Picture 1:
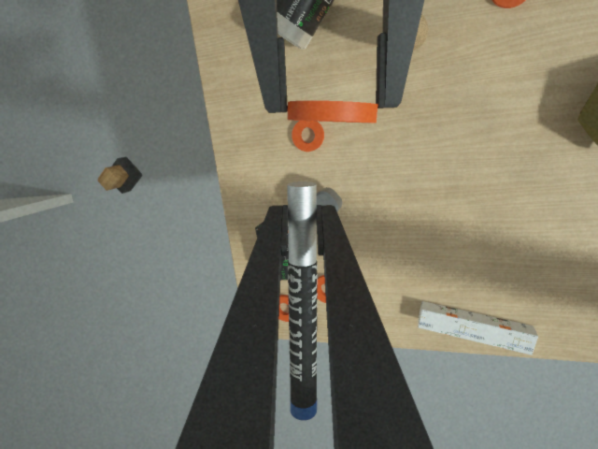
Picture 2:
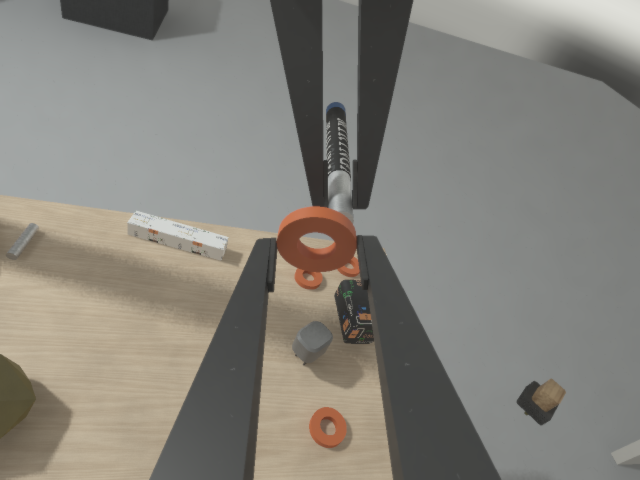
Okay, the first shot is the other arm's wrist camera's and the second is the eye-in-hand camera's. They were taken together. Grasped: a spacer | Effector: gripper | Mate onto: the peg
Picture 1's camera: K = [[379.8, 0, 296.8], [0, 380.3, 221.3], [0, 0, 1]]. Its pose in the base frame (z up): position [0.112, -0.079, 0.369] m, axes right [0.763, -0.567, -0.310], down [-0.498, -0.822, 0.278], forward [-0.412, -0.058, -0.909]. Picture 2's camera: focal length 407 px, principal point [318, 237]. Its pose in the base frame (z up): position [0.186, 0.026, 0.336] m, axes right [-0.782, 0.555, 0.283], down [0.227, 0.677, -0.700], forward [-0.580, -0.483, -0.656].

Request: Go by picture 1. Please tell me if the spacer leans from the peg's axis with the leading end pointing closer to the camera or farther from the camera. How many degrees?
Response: Closer, 2°

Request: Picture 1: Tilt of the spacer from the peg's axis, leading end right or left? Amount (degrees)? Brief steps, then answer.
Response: Leading end at [331, 121]
10 mm back along its center line: [332, 95]
If it were straight, that would be at [331, 95]
The difference has a component of 1.1 px right
At about 2.57 px/mm, that's 1.1 / 2.57 = 0.4 mm
Its back end leans asin(0.4 / 10) = 2° that way, so its leading end points left
So: Left, 2°

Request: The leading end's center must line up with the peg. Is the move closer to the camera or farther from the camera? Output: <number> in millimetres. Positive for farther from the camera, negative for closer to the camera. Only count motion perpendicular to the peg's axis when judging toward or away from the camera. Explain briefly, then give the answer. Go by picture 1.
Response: Picture 1: leading end at [331, 121], peg at [301, 184]
Picture 2: leading end at [317, 235], peg at [341, 221]
Let g be the gap along the axis, d the offset away from picture 1's camera, and s the offset to the right in picture 1
s ≈ 12.5 mm
In picture 1 it looks 24.7 mm out along the axis: 0.98 g + 0.19 d - 0.01 s = 24.7
In picture 2 it looks 5.9 mm out along the axis: 0.65 g + 0.75 d - 0.07 s = 5.9
Solving: g = 28.3 mm, d = -15.5 mm
So: 15.5

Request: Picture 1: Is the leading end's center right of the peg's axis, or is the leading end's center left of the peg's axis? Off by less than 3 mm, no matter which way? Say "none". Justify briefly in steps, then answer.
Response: Leading end at [331, 121], peg at [301, 184]
Gap along the axis ≈ 28.3 mm
Pushed straight on, it lands at [330, 191]
Its miss has a component of 28.5 px right
Scale that way ≈ 2.28 px/mm
Offset = 28.5 / 2.28 = 12.5 mm
So: Right
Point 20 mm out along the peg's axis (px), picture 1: [301, 139]
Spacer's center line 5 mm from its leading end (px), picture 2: [316, 243]
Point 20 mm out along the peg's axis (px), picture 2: [342, 247]
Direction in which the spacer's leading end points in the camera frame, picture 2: [0.05, -0.71, 0.70]
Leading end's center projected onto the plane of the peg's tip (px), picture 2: [317, 197]

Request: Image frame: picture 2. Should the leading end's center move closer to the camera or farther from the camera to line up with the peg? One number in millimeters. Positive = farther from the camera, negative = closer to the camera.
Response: 16.2
